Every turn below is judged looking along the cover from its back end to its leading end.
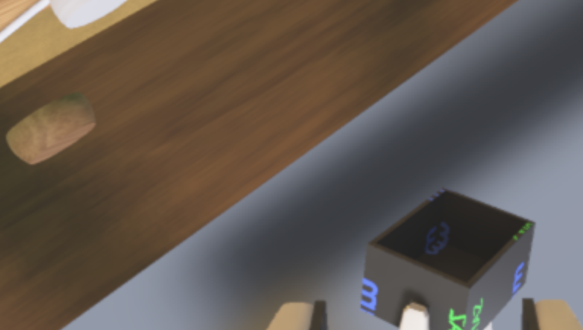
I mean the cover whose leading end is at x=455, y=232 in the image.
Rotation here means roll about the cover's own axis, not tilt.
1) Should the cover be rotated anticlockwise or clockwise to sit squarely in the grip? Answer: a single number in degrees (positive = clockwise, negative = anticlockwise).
9.2
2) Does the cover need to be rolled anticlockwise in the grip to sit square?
no
